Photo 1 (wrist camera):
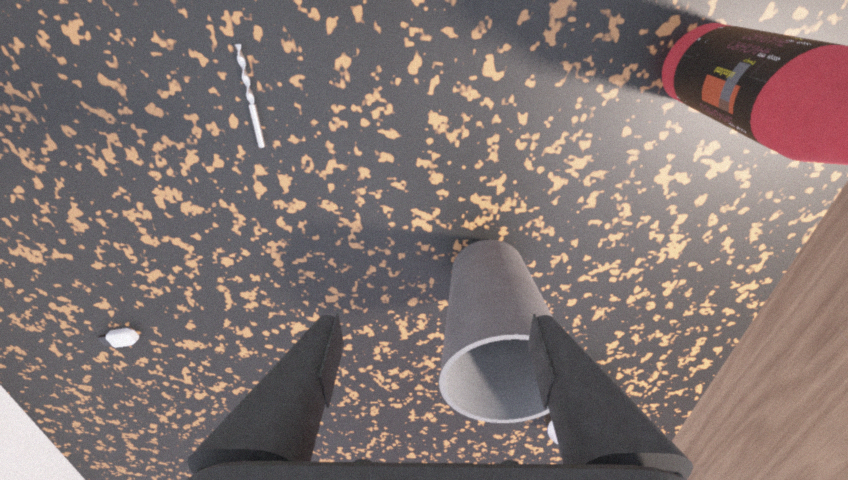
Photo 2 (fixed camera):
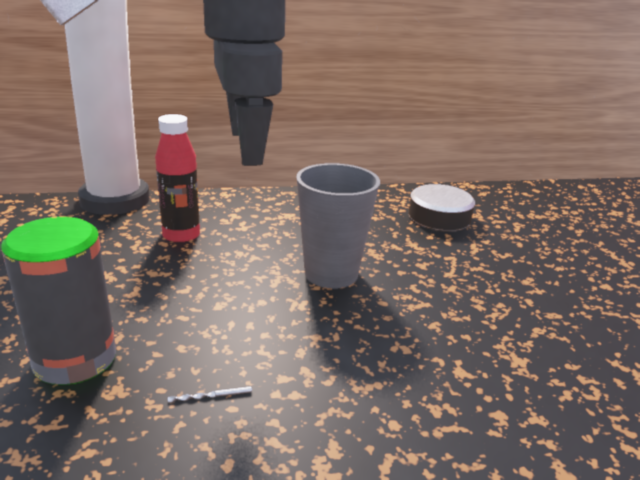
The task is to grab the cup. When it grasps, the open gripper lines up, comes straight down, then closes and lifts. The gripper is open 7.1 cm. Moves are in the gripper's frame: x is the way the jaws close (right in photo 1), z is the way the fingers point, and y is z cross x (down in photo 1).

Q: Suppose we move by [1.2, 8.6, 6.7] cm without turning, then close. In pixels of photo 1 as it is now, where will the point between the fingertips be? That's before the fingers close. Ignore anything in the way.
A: [454, 346]

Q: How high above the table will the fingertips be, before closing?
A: 9.7 cm

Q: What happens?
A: It's held firmly, and lifts cleanly.

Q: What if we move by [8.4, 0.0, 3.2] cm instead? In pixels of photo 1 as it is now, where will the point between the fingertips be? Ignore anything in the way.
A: [626, 274]

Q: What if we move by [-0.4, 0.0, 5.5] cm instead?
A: [427, 246]

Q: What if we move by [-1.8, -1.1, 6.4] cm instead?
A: [398, 217]

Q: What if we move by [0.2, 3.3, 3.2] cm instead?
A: [440, 328]

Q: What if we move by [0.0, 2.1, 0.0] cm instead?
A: [435, 366]

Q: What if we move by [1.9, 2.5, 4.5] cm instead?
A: [472, 299]
